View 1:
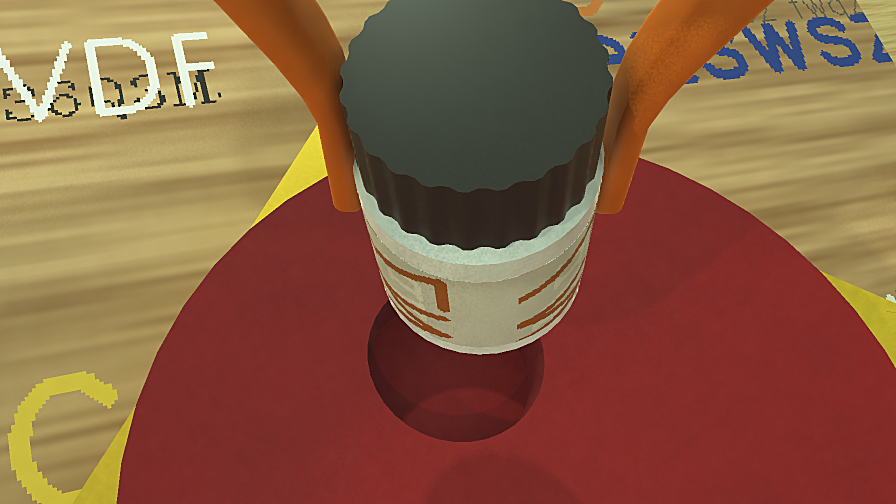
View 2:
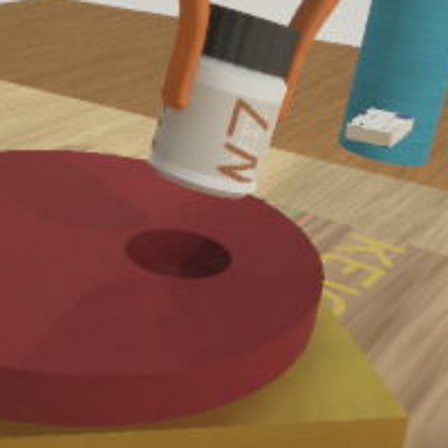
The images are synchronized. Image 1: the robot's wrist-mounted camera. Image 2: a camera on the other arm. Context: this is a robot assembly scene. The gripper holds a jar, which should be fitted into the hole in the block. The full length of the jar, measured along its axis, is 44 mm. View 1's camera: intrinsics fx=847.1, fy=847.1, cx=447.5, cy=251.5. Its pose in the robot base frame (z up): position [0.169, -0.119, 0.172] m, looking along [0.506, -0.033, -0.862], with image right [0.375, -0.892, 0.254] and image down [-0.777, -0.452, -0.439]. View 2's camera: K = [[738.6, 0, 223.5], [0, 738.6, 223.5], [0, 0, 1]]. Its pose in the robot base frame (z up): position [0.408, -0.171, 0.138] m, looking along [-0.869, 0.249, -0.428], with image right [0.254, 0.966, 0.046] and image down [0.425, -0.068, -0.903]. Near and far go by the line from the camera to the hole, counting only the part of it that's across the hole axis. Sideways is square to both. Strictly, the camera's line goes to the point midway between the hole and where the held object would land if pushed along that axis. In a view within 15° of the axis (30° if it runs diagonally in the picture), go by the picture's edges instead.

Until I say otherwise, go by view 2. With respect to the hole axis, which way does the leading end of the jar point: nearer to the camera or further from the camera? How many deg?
Nearer, 9°
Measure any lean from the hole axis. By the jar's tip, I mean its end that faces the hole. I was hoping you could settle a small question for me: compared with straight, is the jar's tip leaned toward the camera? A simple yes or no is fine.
Yes
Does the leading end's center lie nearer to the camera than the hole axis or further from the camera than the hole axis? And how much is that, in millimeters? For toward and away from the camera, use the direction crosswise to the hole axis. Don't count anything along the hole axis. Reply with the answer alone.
Nearer, 3.4 mm
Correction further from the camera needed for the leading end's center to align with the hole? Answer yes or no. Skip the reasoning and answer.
Yes
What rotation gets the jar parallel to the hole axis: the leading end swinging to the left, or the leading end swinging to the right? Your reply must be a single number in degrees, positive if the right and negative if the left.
8
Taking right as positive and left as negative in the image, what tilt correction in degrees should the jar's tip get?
8°
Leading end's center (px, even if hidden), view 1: [481, 265]
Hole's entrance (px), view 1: [457, 354]
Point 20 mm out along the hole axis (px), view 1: [479, 302]
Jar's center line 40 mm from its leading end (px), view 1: [475, 98]
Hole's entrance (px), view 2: [178, 252]
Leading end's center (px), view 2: [199, 181]
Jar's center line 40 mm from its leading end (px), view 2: [243, 30]
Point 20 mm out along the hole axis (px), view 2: [187, 186]
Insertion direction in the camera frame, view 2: [-0.15, 0.90, 0.40]
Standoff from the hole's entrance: 23.2 mm
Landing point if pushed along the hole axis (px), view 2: [187, 259]
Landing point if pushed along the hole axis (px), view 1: [455, 329]
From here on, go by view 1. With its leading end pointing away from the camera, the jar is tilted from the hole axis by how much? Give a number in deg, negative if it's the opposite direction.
7
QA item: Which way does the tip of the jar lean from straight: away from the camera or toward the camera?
The tip leans 7° away from the camera.
